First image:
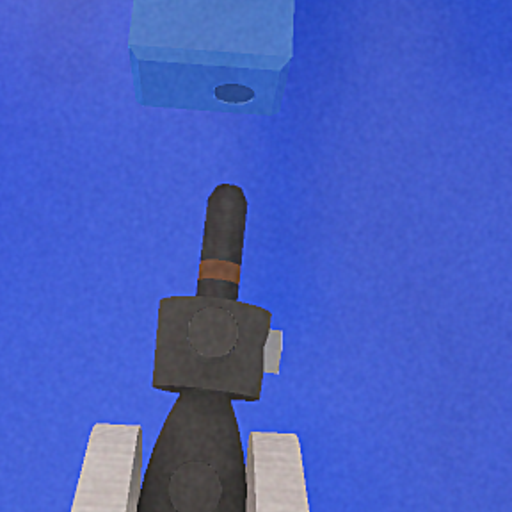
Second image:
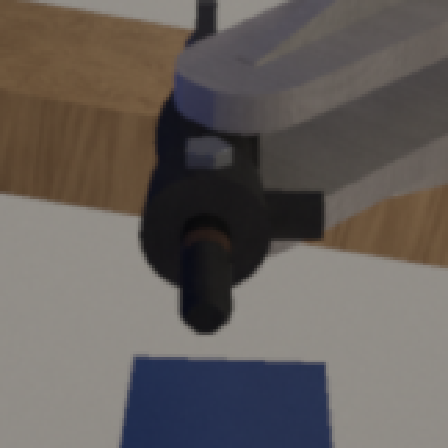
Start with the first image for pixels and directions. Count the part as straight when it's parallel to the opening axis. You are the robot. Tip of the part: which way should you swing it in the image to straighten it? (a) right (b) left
b
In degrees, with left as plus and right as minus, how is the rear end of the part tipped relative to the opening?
+2°
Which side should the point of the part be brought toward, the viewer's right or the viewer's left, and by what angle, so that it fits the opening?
The viewer's left, 2°
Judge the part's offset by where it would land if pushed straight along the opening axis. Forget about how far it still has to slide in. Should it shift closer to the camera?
Yes
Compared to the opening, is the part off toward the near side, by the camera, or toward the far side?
Toward the far side, 1.4 mm.
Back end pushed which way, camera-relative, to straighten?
Toward the camera.
